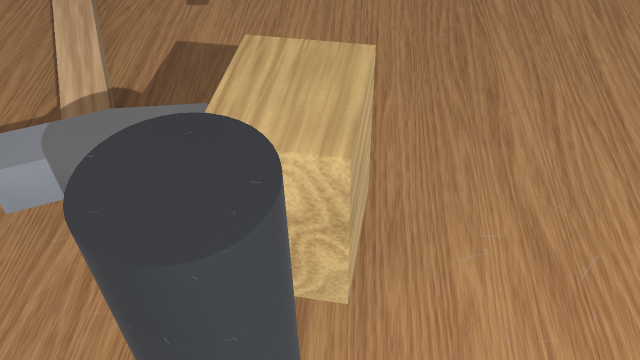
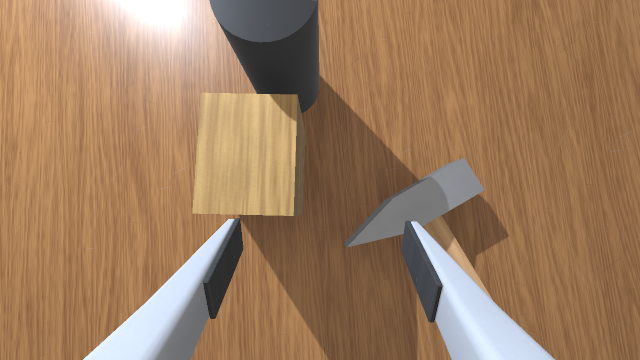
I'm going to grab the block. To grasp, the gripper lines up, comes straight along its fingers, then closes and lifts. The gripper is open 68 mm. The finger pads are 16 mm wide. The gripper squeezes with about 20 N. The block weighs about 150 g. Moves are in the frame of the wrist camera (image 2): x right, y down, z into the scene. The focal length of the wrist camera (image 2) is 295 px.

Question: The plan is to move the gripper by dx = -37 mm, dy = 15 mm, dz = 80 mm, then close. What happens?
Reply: The fingers miss it, and close on air.
